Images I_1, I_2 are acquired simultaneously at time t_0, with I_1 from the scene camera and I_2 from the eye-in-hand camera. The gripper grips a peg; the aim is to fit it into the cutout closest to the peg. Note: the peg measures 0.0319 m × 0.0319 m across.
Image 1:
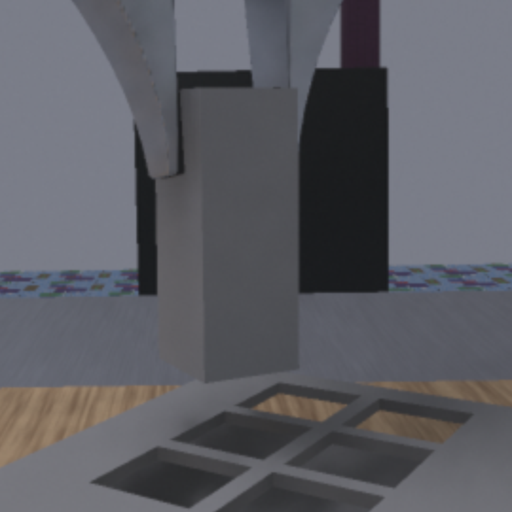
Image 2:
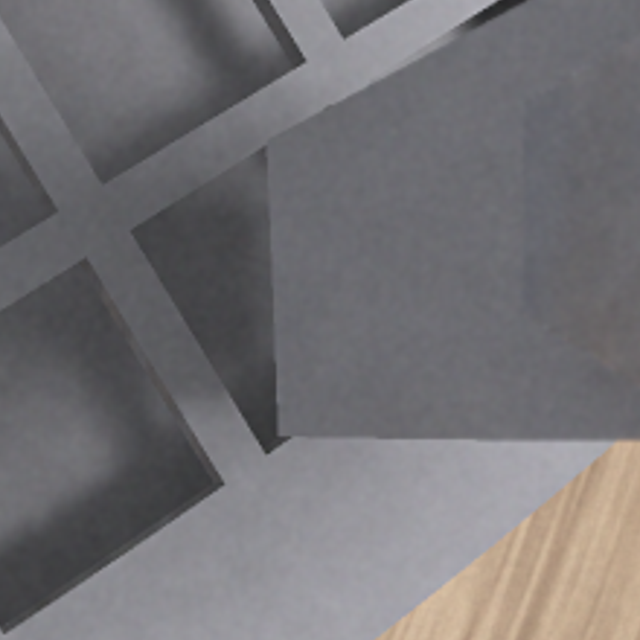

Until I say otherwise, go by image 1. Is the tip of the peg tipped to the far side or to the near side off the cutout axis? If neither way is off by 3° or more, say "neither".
neither
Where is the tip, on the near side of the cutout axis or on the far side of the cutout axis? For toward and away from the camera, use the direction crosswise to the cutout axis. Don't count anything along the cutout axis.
Far side
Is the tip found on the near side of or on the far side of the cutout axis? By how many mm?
Far side, 1 mm
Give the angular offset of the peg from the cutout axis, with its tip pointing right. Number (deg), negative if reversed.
0
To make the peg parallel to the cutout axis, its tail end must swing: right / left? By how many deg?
0°
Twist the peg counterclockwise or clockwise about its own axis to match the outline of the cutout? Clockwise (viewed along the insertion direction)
Counterclockwise
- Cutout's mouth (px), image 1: (242, 433)
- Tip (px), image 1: (227, 363)
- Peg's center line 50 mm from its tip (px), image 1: (225, 203)
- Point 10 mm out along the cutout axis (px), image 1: (241, 402)
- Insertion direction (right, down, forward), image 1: [0.02, 1.00, 0.09]
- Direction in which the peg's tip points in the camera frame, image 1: [0.02, 1.00, 0.09]
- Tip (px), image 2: (405, 285)
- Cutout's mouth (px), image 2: (301, 275)
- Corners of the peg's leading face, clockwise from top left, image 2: (266, 140), (515, 148), (531, 421), (278, 436)
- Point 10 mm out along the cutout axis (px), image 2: (334, 267)
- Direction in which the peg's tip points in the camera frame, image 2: [-0.25, 0.14, 0.96]
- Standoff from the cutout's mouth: 22 mm
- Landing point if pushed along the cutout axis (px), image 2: (325, 301)
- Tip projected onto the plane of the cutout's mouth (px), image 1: (228, 432)
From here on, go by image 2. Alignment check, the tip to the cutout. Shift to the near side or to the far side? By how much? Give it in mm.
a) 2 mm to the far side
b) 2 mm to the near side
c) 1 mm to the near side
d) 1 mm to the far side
b
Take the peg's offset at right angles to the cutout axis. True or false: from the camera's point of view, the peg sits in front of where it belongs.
False
